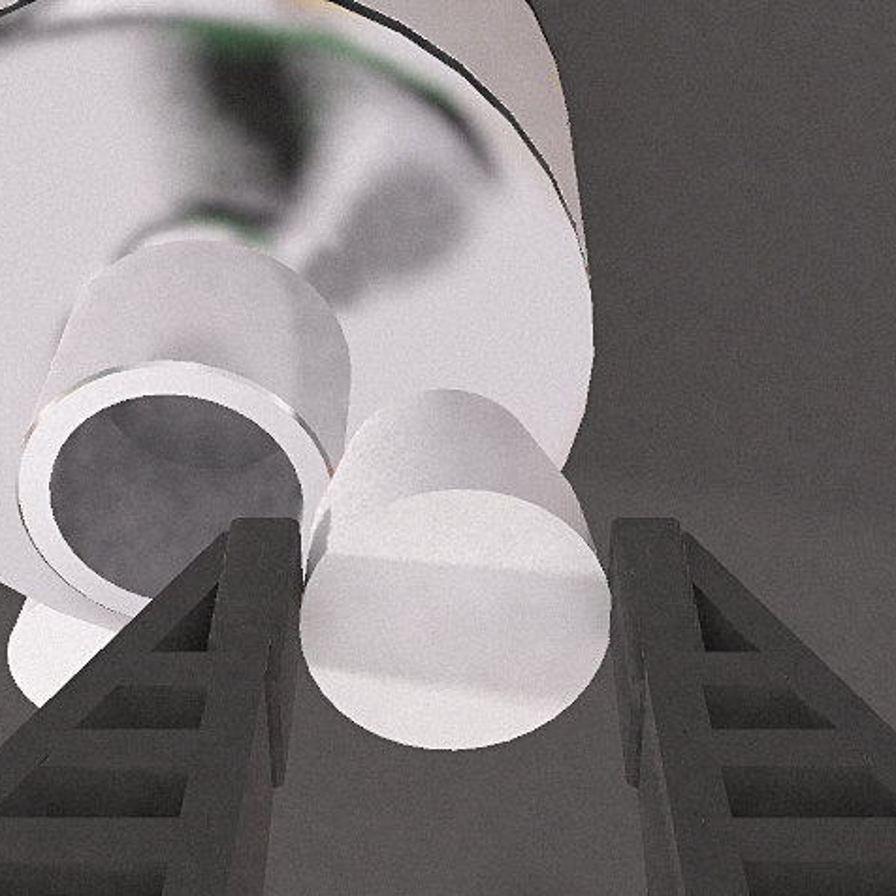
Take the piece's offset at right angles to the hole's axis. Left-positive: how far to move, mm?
22.7 mm
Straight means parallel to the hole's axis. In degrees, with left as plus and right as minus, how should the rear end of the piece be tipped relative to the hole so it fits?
+2.8°
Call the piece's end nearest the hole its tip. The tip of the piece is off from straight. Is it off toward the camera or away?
away
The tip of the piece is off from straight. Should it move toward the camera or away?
toward
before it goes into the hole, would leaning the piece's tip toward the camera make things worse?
no
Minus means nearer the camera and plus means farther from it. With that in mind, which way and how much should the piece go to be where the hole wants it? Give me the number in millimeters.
+8.4 mm
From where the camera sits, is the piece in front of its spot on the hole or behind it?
in front
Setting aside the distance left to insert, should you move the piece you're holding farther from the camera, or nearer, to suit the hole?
Farther
